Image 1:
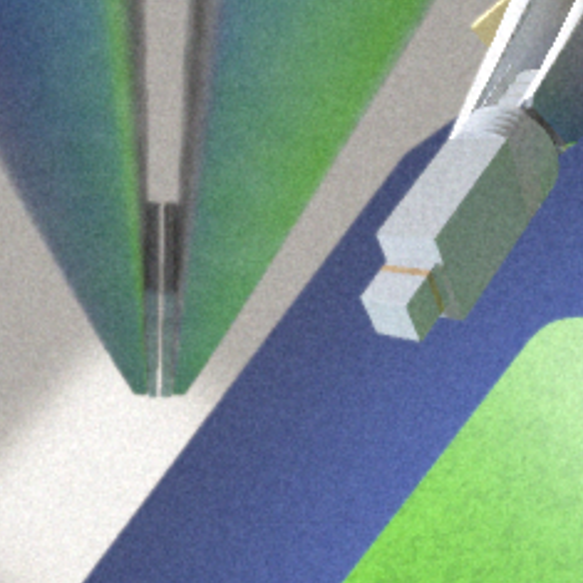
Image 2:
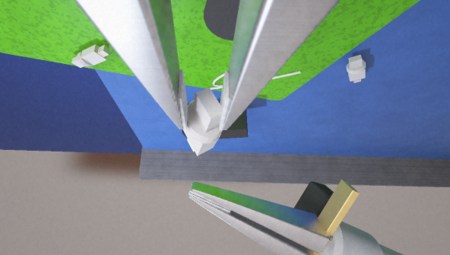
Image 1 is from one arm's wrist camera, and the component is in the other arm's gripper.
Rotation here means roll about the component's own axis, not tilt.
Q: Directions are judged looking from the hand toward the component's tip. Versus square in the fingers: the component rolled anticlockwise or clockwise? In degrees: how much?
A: anticlockwise, 30 degrees
